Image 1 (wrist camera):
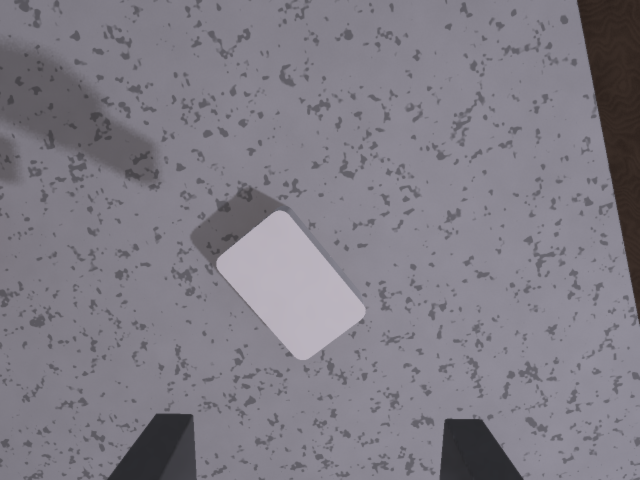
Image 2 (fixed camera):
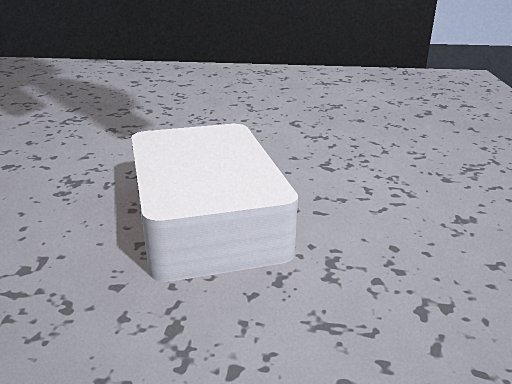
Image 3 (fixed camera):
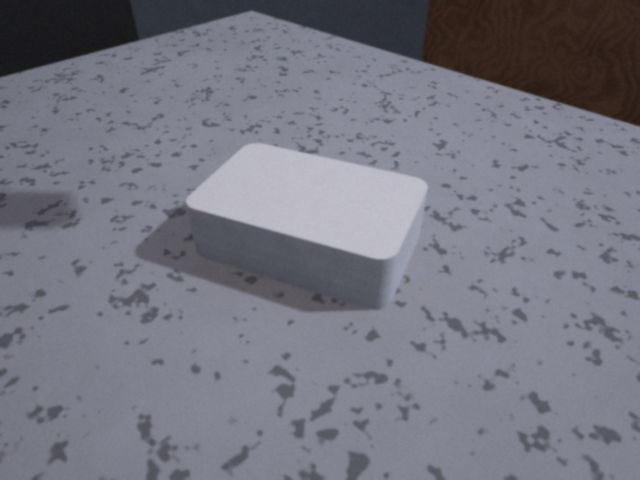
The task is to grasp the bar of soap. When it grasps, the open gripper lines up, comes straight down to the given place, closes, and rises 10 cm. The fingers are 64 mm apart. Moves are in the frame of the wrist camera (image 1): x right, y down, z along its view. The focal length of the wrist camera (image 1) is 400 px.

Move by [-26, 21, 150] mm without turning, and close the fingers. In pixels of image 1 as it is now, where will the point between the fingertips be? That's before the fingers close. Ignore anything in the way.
[278, 360]

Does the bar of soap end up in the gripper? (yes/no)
no
